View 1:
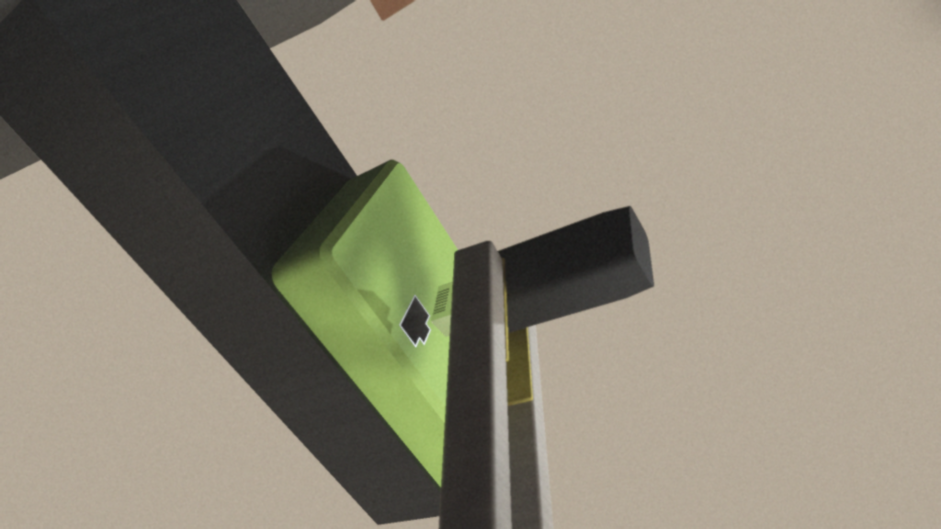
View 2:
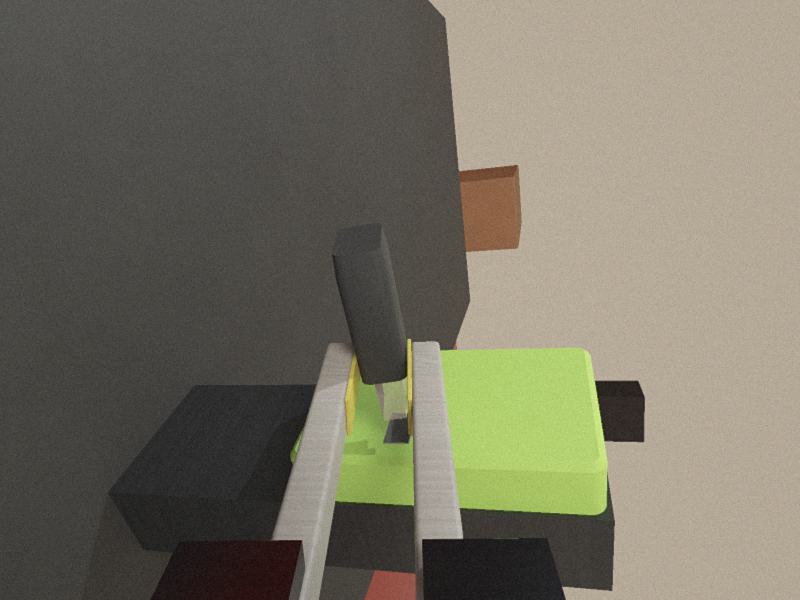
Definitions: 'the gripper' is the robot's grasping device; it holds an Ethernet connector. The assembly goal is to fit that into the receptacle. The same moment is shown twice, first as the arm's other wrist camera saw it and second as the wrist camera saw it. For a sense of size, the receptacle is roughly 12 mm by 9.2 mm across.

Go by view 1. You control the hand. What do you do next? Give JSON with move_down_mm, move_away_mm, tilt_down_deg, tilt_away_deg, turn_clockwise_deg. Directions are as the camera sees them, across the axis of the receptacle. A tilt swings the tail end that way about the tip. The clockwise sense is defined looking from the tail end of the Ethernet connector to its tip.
{"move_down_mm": 0.0, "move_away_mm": -0.1, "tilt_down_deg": 0, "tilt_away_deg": 0, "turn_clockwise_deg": 12}
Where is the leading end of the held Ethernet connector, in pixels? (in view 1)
(441, 311)
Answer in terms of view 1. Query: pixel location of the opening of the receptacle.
(415, 320)
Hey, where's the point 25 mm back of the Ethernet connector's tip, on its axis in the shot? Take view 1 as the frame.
(529, 282)
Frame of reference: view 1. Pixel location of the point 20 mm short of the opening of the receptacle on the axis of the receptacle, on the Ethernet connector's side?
(480, 298)
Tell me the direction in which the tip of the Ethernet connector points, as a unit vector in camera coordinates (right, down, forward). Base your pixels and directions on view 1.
[-0.84, 0.31, 0.45]
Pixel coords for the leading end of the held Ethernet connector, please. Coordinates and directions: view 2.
(395, 405)
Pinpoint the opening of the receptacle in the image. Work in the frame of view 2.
(400, 427)
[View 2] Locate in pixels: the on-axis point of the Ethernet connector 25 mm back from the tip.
(379, 332)
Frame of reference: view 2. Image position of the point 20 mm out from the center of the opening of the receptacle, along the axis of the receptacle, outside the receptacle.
(387, 373)
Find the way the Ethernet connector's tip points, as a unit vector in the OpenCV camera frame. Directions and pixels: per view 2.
[0.17, 0.86, 0.48]
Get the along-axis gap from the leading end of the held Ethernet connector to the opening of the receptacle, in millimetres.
8.3 mm
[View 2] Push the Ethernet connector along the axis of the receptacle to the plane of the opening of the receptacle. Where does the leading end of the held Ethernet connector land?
(400, 427)
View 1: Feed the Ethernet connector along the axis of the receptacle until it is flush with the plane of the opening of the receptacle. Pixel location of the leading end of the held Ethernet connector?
(415, 320)
